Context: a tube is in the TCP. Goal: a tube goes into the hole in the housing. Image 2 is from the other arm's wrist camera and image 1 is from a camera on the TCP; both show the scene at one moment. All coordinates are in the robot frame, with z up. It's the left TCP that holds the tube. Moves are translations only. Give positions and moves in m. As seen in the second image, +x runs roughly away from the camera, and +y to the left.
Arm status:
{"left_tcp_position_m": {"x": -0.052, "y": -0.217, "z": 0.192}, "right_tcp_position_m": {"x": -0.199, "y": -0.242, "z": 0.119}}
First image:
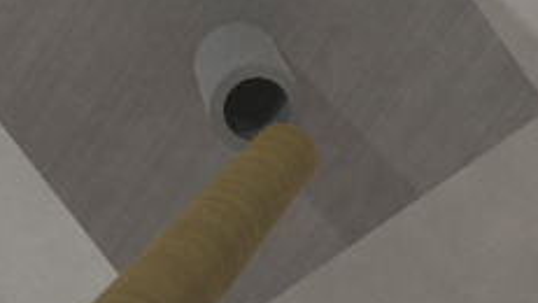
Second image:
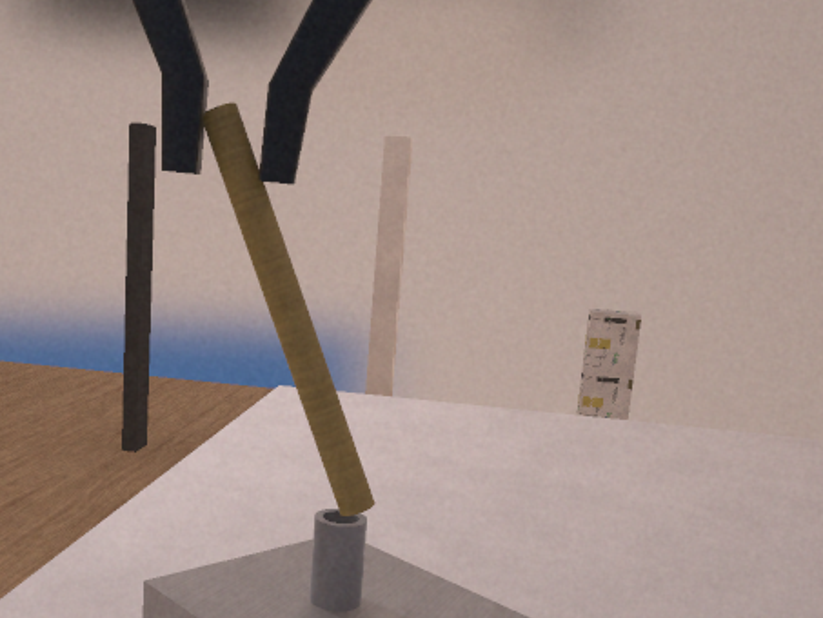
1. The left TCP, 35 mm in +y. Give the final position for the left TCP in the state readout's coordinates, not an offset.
{"x": -0.052, "y": -0.182, "z": 0.192}
